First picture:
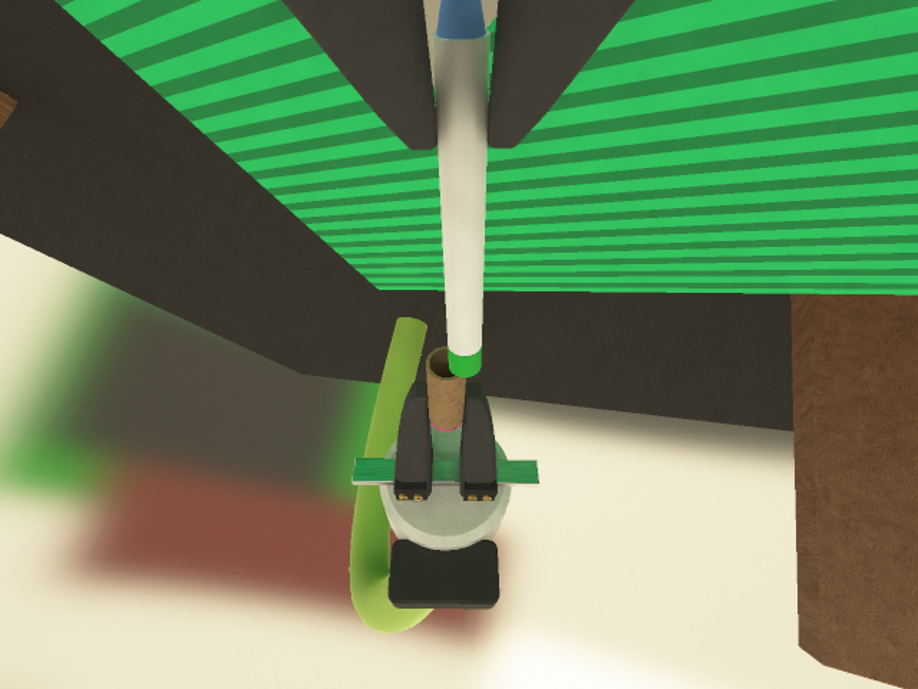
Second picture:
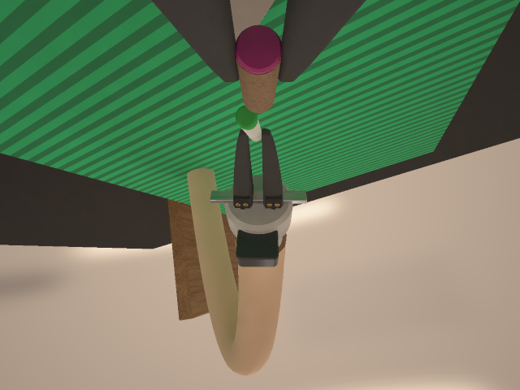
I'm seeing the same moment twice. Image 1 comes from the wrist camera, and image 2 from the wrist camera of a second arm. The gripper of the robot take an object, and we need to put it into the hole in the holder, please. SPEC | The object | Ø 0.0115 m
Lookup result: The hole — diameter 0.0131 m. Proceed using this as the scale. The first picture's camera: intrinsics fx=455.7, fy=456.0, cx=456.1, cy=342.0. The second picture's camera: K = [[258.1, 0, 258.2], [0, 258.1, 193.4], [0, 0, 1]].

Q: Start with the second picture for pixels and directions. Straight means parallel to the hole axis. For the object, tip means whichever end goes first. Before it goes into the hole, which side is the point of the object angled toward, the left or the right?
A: It's angled toward the left.
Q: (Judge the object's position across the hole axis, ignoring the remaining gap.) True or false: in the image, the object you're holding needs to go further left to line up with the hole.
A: False
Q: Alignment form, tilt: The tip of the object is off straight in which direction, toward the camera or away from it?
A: The tip is off straight by 7° toward the camera.
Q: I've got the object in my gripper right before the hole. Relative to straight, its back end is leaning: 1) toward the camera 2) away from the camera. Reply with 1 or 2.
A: 2
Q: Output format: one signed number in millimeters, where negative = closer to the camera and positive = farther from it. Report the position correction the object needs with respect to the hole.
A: 6
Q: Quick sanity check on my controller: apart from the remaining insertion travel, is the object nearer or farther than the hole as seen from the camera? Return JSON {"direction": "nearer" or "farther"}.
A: {"direction": "nearer"}
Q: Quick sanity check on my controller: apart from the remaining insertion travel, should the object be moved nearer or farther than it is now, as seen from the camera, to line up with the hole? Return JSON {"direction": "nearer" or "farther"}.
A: {"direction": "farther"}
